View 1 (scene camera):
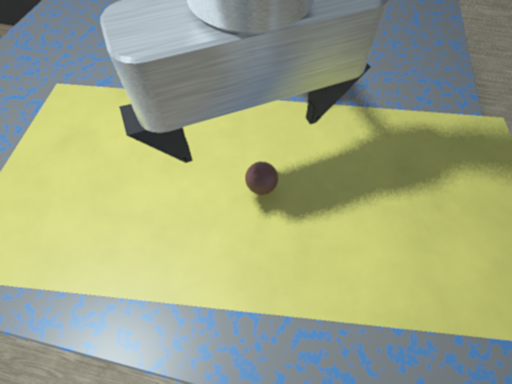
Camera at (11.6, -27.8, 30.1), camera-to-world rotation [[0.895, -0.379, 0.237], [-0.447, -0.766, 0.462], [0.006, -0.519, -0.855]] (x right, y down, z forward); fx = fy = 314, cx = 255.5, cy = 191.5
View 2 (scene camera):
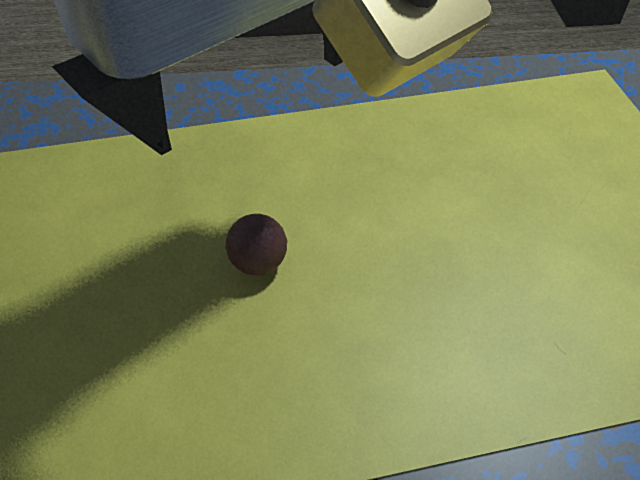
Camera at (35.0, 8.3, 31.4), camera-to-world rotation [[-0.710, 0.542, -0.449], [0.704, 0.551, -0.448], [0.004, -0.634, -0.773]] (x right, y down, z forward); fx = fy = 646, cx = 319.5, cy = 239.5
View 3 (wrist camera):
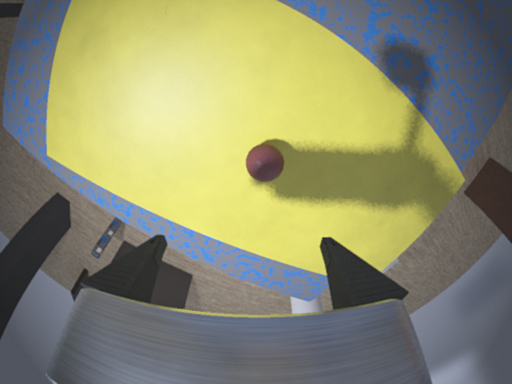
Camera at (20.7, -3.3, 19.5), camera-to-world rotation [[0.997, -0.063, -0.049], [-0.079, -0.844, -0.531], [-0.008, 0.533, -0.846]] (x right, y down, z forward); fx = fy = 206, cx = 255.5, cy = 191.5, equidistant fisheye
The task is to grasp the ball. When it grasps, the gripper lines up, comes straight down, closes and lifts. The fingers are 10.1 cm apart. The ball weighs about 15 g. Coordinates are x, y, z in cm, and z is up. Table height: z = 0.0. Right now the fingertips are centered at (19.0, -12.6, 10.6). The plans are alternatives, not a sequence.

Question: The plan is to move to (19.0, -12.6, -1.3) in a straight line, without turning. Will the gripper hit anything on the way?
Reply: Yes.

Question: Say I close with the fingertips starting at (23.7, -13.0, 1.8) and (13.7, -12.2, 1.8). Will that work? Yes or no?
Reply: No

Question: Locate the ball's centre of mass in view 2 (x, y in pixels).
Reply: (256, 244)

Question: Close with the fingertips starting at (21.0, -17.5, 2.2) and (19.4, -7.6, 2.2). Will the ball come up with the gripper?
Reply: Yes.
